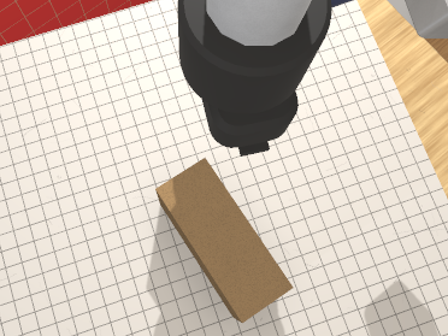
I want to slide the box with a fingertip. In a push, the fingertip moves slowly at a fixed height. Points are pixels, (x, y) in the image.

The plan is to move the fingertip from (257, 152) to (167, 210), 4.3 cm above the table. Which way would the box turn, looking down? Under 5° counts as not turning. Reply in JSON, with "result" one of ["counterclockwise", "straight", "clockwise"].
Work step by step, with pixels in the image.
In the image, it goes mostly left.
The center of mass is at (219, 241).
The push's line passes above the center of mass.
Pushing left, above the center of mass, turns it counterclockwise.
Answer: {"result": "counterclockwise"}
